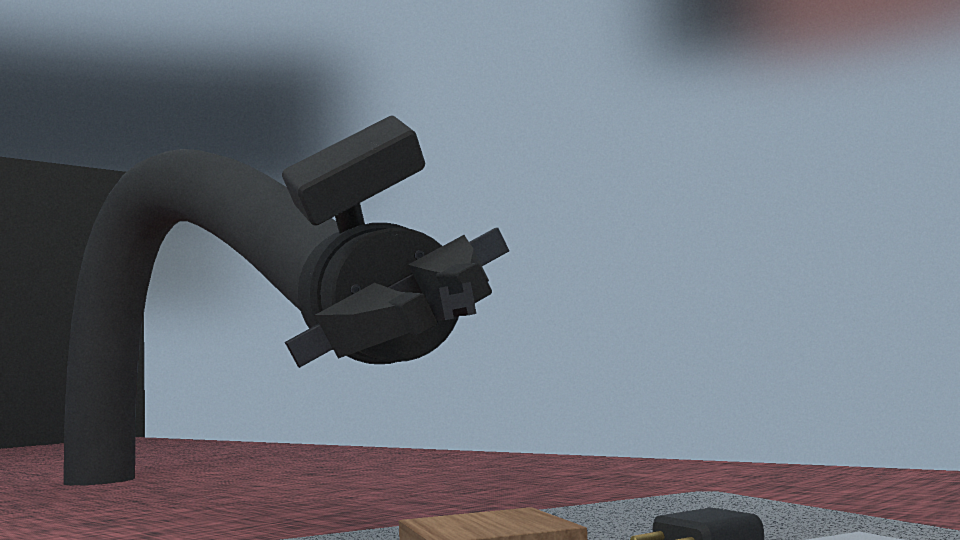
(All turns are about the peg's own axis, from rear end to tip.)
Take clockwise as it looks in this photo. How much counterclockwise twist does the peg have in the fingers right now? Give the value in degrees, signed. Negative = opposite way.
-17.9
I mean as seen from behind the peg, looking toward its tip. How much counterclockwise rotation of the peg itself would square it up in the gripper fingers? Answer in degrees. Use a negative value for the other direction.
-17.9
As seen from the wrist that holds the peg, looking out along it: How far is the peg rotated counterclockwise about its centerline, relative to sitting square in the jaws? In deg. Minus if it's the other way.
17.9
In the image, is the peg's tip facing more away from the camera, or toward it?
toward
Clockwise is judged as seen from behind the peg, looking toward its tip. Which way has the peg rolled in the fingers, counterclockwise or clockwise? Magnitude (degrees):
counterclockwise, 17.9°
